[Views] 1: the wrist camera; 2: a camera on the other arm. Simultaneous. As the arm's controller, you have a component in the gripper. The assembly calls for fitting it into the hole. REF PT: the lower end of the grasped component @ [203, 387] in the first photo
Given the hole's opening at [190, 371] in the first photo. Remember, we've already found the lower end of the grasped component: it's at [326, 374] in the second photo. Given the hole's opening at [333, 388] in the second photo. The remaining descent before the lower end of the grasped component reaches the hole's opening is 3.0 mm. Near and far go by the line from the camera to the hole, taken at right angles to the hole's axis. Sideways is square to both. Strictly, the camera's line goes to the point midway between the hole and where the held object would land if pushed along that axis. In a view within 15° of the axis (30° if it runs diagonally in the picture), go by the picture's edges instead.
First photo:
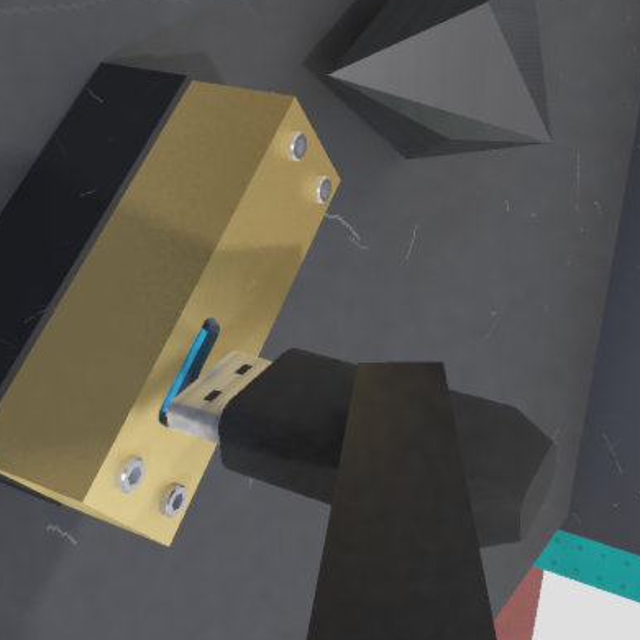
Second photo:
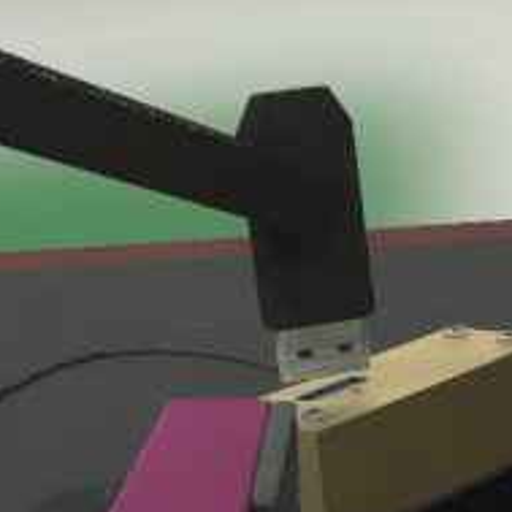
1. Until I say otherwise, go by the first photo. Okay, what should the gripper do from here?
Swing the component's back end 2 degrees away from the camera, pivoting on its tip. Turn it 36 degrees counterclockwise, as seen from its back end. Shift the component 1.6 mm up in the image. Then slide it straight in.
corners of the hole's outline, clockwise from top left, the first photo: [208, 312], [222, 327], [171, 431], [154, 419]
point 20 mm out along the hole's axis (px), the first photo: [312, 409]
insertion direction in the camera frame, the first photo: [-0.91, -0.17, 0.39]
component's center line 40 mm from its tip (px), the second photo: [296, 143]
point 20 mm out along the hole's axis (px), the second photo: [321, 275]
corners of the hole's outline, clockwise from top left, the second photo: [290, 399], [353, 375], [374, 378], [312, 402]
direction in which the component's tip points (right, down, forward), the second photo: [0.11, 0.97, 0.20]
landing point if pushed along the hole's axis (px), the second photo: [327, 391]
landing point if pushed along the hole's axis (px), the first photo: [185, 382]
